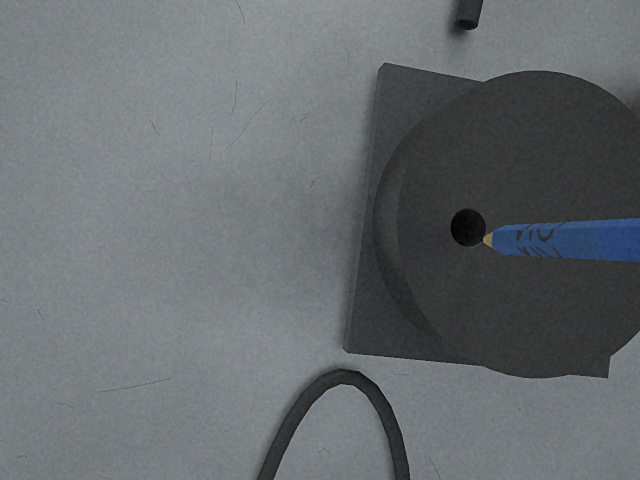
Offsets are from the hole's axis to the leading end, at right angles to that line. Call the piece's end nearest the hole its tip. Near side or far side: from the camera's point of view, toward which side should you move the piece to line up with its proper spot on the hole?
Near side
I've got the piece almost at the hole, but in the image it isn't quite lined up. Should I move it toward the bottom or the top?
top
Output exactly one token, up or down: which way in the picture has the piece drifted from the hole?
down
